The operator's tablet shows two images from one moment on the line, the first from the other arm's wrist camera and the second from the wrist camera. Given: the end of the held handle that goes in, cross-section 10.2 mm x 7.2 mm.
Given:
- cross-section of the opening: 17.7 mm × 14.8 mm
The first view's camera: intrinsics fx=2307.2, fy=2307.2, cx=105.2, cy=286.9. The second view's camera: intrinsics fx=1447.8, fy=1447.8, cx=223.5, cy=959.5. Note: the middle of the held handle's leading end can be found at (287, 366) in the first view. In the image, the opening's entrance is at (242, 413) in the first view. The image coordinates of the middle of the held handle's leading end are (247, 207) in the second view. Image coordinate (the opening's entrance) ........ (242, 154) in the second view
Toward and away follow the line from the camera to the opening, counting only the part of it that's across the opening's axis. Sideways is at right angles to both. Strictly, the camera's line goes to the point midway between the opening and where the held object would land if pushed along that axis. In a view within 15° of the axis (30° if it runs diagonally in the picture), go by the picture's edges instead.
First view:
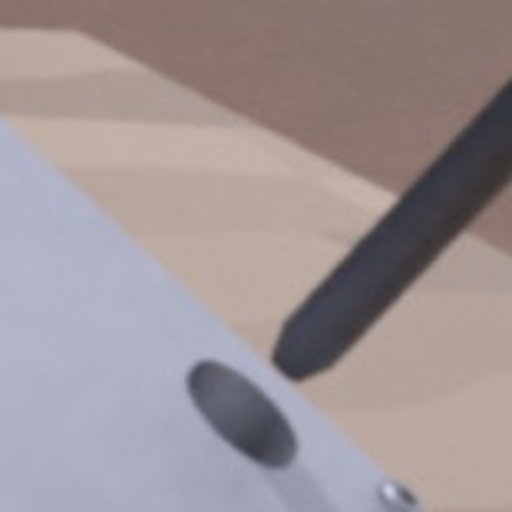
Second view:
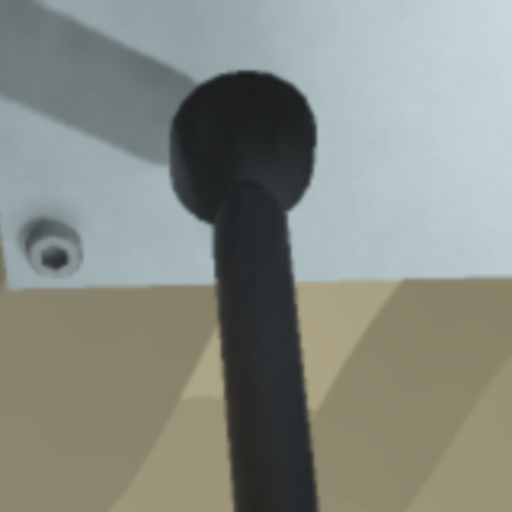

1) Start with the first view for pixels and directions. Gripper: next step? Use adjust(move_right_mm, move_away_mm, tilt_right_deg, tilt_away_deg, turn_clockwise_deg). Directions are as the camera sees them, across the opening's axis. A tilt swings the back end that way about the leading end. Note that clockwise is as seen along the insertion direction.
adjust(0.0, 0.0, 0, 0, 0)
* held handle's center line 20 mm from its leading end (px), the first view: (411, 235)
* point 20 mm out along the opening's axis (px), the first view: (364, 285)
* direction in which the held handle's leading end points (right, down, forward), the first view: [-0.61, 0.69, 0.38]
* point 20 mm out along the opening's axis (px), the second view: (256, 301)
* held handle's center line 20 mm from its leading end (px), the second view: (261, 361)
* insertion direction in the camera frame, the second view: [-0.06, -0.92, 0.39]
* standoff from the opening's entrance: 7.5 mm
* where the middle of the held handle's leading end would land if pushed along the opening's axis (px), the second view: (242, 154)
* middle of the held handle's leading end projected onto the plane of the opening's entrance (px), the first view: (242, 413)
